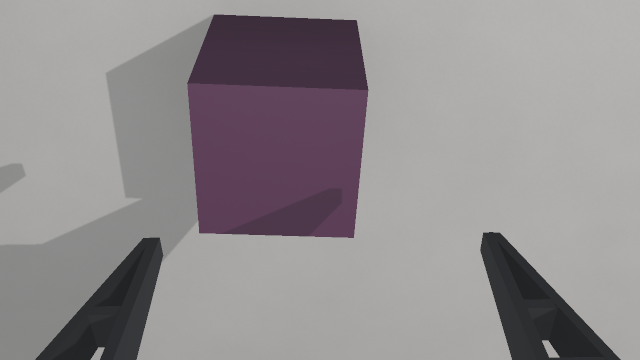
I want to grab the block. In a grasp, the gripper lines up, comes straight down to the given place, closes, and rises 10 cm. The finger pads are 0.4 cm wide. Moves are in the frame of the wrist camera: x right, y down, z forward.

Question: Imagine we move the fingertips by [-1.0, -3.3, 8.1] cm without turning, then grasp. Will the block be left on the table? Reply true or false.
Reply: false
